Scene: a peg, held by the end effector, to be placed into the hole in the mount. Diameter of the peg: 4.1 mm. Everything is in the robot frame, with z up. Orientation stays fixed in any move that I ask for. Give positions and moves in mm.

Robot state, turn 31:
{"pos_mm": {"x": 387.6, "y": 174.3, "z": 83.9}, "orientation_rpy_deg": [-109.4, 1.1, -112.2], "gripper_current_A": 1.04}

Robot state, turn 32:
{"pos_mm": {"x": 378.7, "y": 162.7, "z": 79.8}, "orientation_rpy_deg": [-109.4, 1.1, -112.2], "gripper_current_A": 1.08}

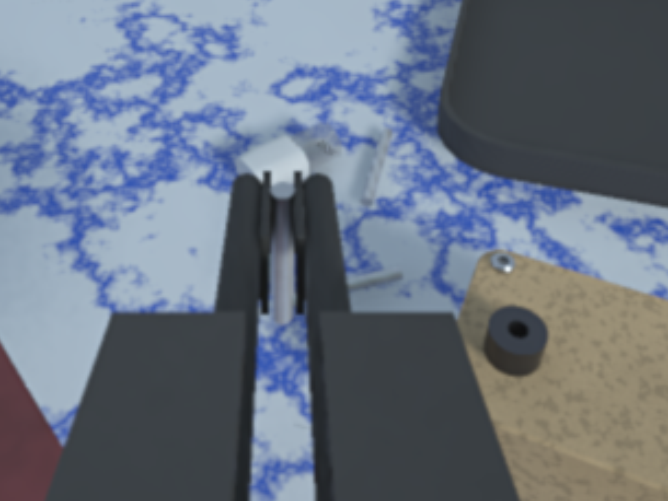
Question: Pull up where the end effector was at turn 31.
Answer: {"x": 387.6, "y": 174.3, "z": 83.9}

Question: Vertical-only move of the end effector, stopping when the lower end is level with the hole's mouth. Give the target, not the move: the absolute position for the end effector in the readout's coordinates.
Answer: {"x": 378.7, "y": 162.7, "z": 78.1}

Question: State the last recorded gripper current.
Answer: 1.08 A
